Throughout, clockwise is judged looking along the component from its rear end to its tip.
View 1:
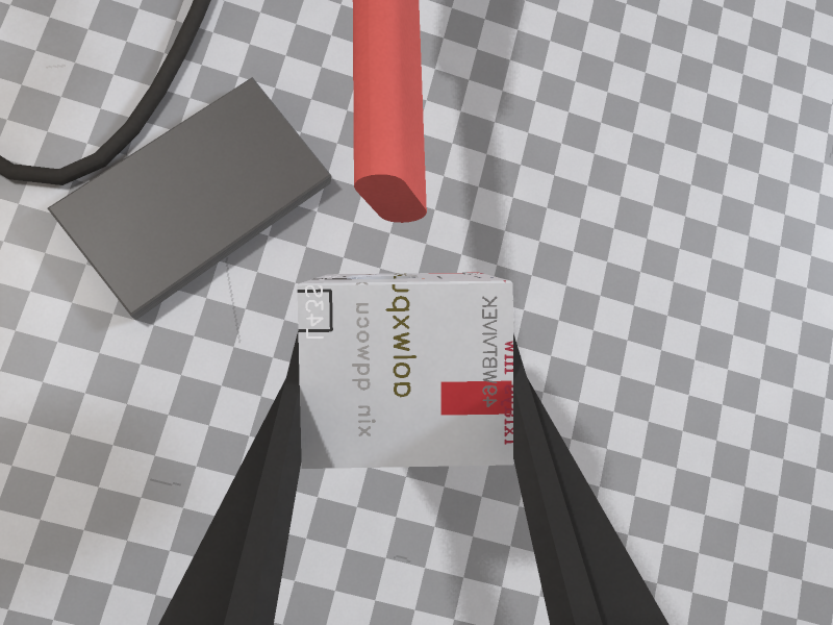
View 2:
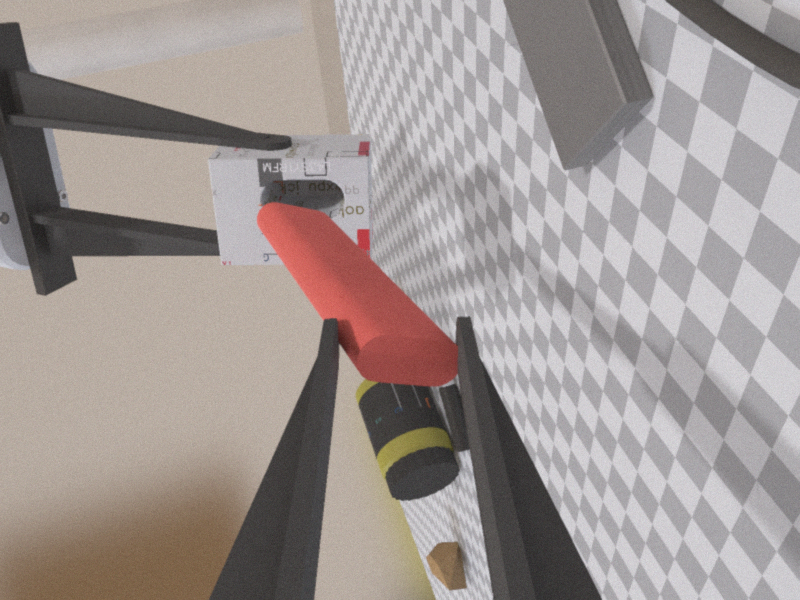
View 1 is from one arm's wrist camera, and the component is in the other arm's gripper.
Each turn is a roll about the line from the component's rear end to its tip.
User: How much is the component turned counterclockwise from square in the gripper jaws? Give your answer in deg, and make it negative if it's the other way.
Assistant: -19
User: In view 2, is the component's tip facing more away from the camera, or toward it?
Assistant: Away
